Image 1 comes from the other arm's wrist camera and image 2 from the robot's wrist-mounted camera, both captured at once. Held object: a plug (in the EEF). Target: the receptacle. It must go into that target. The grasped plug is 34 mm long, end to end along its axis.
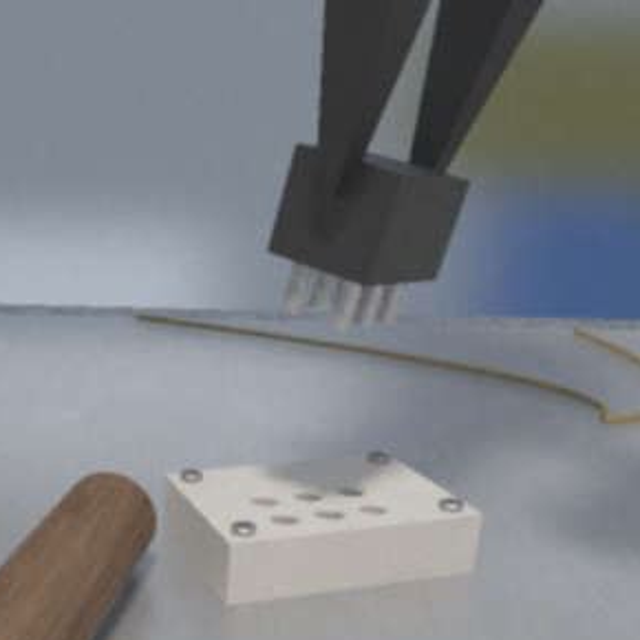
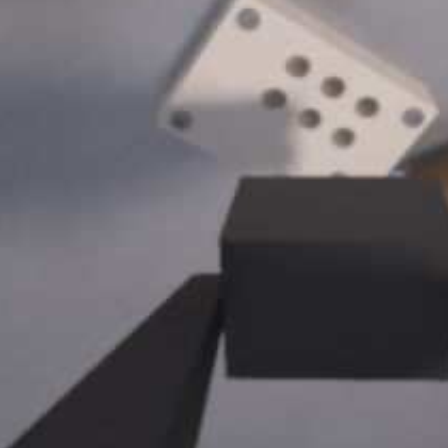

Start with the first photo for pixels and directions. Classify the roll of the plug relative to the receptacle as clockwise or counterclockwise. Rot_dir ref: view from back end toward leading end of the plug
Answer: counterclockwise
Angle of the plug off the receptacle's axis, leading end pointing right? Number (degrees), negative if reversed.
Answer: -12
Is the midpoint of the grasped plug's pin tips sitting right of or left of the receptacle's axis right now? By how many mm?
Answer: right, 0.5 mm
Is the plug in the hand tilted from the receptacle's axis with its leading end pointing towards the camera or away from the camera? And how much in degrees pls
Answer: 0°
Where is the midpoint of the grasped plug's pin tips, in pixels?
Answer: (339, 315)
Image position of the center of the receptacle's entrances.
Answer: (318, 504)
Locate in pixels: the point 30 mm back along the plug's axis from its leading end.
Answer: (380, 181)
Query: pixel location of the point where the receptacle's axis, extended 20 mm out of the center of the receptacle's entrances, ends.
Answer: (325, 427)
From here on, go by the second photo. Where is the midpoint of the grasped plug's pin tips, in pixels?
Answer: (338, 207)
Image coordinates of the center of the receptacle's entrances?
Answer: (320, 104)
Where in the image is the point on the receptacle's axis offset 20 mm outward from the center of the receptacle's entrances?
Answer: (326, 142)
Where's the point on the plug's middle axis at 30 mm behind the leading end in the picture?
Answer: (340, 296)
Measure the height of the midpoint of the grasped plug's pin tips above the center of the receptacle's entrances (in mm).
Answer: 47.3 mm
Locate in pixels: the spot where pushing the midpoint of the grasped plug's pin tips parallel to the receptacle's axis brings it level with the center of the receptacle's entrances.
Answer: (322, 102)
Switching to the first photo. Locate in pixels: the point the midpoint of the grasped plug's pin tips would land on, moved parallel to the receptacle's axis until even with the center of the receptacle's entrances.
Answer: (320, 505)
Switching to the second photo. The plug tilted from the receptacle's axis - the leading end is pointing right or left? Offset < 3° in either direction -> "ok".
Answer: right
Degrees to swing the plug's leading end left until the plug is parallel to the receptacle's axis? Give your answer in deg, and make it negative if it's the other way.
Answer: 4
